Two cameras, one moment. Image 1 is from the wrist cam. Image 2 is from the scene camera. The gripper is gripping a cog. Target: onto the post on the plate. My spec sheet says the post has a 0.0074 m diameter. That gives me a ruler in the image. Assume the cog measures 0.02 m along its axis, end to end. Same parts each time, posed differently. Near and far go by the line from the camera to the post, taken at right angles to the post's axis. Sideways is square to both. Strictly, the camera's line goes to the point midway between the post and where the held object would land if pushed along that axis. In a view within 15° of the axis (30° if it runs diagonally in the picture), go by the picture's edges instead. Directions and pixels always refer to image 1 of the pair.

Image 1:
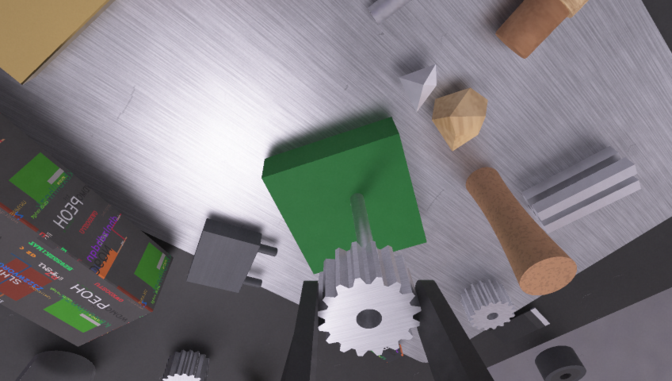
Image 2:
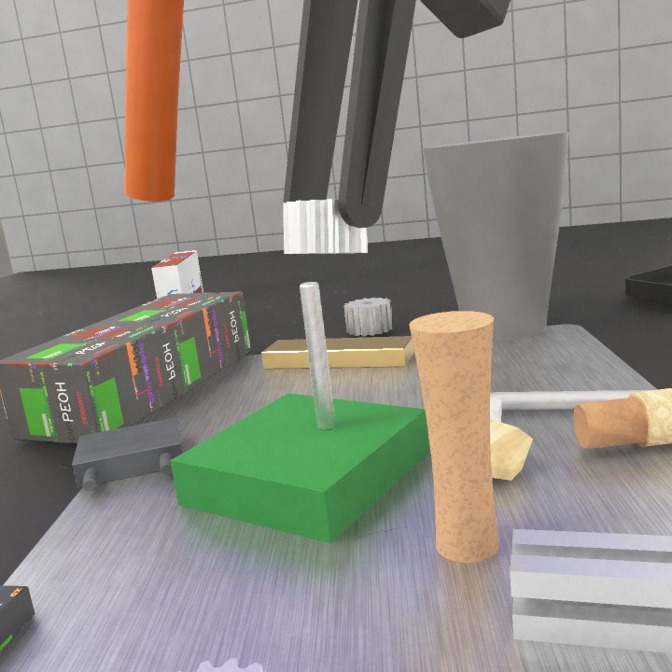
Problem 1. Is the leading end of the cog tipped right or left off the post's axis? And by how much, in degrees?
2° right
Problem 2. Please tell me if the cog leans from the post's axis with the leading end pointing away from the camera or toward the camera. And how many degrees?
10° away
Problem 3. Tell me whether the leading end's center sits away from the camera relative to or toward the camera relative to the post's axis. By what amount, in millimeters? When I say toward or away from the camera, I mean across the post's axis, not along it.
14.8 mm toward
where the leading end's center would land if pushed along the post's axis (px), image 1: [361, 261]

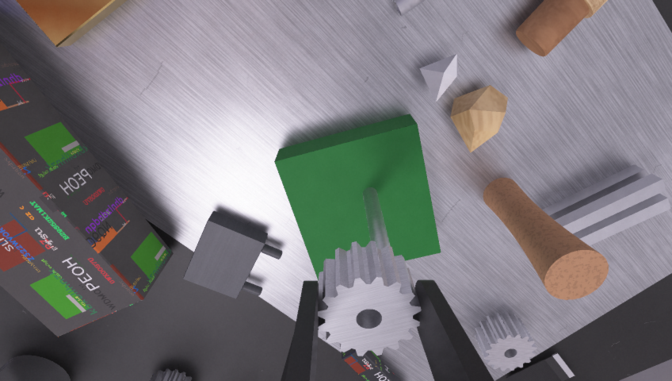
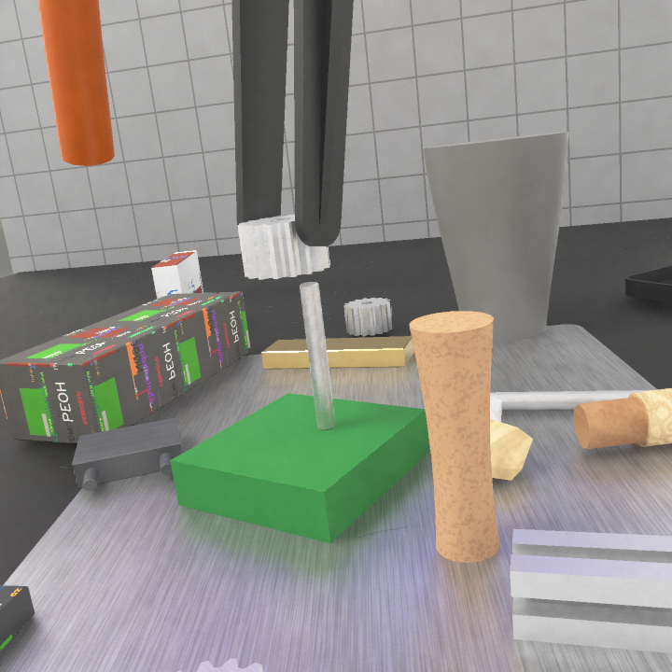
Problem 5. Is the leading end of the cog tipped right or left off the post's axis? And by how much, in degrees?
0°
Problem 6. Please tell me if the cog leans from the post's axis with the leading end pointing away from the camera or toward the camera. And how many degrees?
0°
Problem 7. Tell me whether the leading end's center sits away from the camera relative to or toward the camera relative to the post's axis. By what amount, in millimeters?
1.9 mm away
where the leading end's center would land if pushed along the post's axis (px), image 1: [363, 270]

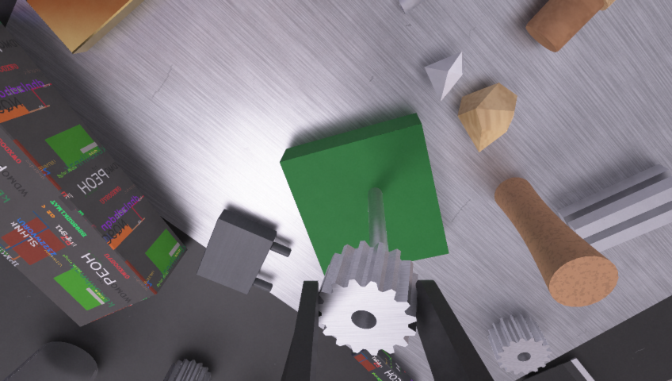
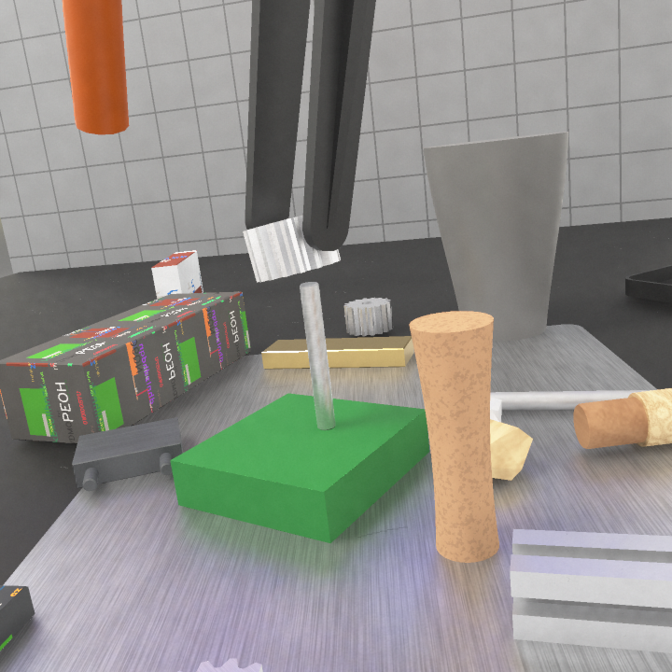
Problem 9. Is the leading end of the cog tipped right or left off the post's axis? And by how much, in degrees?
10° right
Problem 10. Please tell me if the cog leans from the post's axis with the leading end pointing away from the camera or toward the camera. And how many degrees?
2° toward
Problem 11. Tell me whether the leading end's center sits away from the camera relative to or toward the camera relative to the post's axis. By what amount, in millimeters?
1.5 mm away
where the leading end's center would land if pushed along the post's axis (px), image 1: [372, 269]

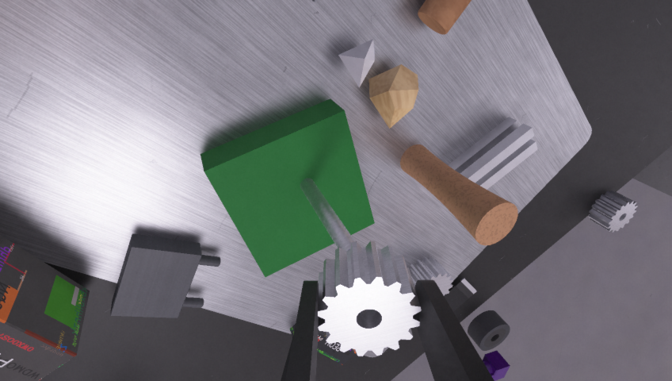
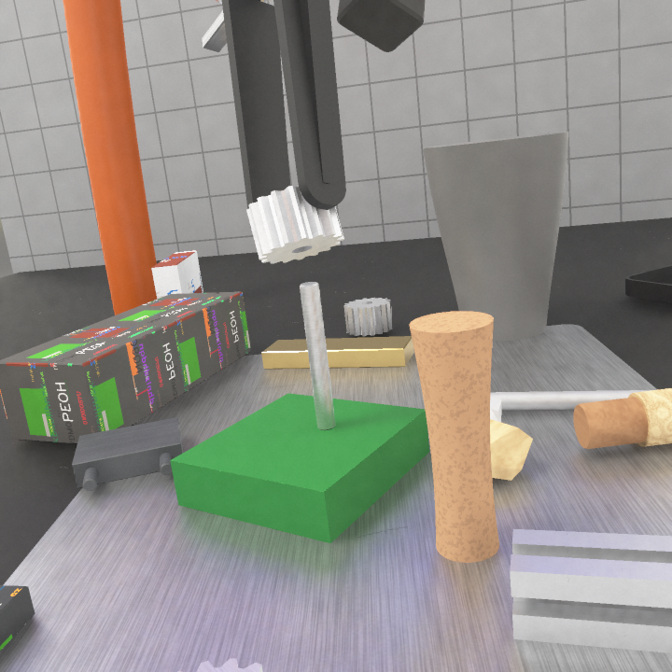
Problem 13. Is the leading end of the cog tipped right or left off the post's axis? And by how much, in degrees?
16° right
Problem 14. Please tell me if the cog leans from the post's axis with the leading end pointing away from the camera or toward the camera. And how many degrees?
15° away
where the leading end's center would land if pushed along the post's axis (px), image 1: [349, 256]

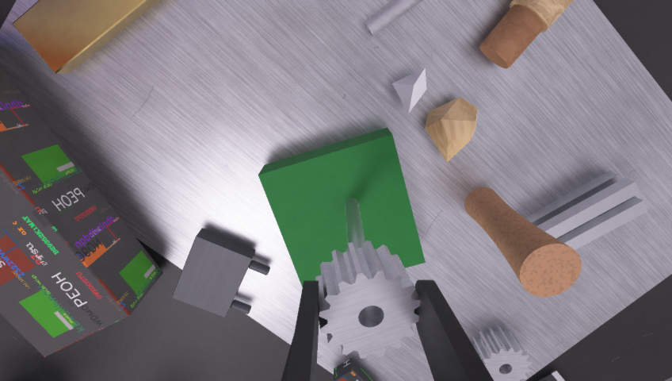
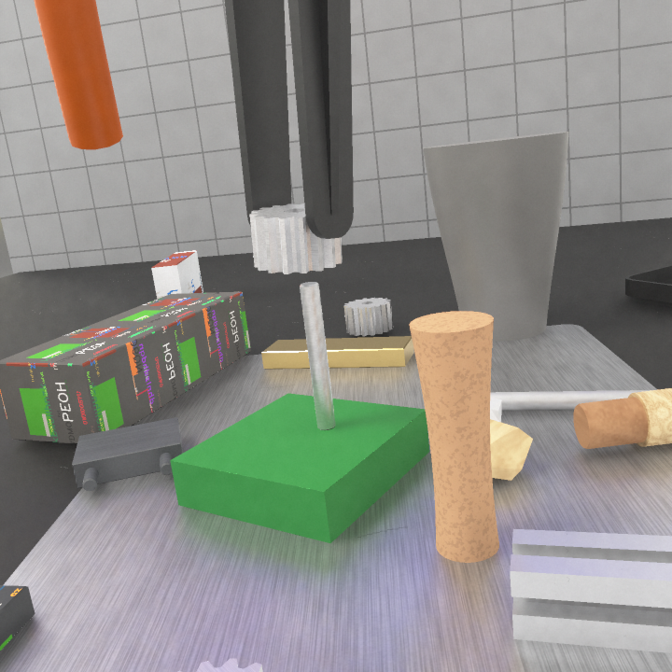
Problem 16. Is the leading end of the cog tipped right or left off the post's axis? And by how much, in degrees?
6° left
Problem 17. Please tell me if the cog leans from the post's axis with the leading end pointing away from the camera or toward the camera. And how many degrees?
1° toward
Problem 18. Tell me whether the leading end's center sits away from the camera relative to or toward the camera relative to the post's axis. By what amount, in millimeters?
3.6 mm away
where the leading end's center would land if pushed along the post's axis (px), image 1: [358, 269]
